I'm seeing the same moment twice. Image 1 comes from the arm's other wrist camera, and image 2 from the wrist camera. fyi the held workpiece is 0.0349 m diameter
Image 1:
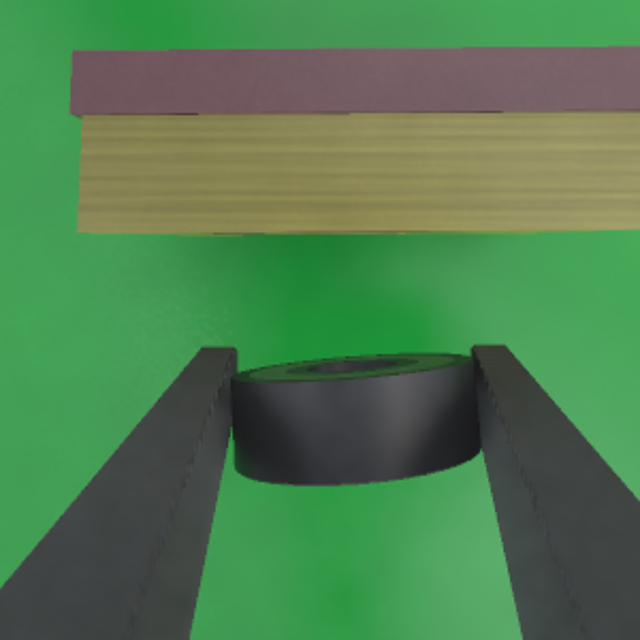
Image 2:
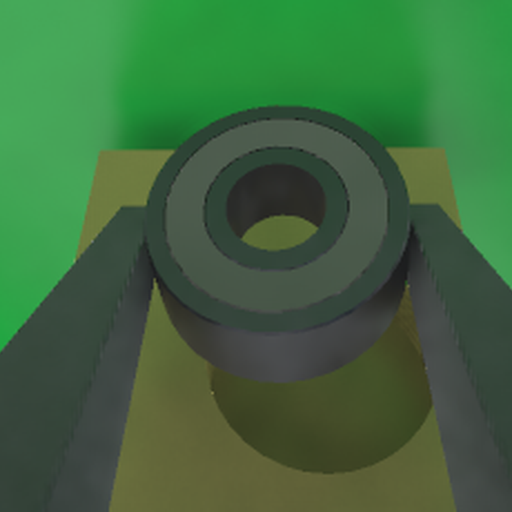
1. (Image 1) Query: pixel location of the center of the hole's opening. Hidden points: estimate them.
(309, 233)
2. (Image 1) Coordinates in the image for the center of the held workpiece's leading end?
(351, 366)
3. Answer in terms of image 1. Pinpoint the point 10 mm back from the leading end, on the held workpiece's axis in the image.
(357, 439)
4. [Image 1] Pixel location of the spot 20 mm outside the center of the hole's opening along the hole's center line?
(309, 375)
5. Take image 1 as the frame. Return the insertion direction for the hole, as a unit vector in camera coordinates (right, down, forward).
[-0.01, -0.99, 0.14]
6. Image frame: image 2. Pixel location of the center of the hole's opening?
(322, 348)
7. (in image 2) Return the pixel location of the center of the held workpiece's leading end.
(282, 256)
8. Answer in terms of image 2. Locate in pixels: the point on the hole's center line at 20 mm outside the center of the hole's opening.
(326, 269)
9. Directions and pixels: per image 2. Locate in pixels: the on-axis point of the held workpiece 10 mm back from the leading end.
(277, 214)
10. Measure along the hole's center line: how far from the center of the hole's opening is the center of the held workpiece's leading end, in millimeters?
19.1 mm
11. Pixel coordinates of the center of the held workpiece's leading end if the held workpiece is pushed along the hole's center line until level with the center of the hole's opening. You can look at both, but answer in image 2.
(282, 331)
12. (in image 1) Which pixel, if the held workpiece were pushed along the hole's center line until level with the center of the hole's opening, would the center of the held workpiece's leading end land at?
(351, 232)
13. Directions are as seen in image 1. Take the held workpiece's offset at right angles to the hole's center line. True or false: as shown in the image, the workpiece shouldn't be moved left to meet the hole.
False
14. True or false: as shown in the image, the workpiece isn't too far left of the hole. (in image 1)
True
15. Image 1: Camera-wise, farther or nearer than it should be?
Farther
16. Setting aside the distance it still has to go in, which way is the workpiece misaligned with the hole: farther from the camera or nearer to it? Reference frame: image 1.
Farther
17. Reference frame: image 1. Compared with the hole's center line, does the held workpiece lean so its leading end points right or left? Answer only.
Left
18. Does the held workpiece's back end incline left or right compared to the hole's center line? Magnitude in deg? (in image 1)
4° right
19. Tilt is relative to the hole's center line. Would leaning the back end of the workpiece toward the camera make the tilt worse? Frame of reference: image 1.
Yes
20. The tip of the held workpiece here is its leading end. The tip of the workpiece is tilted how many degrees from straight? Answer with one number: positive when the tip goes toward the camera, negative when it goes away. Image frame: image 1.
-4°
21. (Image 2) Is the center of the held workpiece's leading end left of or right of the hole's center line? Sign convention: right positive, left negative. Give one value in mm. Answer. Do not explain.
-6.1
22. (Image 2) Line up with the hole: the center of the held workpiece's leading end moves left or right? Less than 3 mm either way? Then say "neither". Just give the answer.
Right
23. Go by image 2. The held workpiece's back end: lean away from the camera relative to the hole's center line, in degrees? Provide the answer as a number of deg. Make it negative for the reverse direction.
-4
